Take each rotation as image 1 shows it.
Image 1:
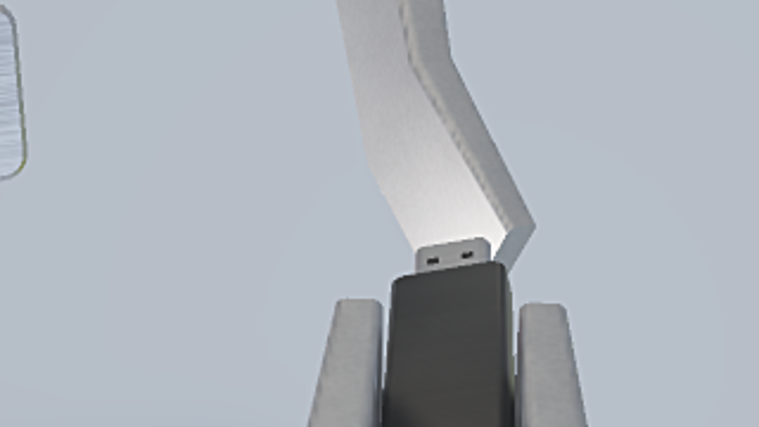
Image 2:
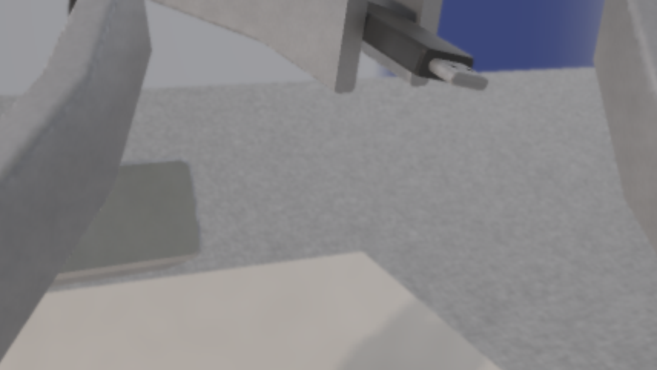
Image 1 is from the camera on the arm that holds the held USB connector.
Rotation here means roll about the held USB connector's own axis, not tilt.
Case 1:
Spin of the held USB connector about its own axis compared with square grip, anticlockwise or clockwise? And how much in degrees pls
13° anticlockwise
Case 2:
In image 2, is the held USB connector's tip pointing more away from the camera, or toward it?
Toward
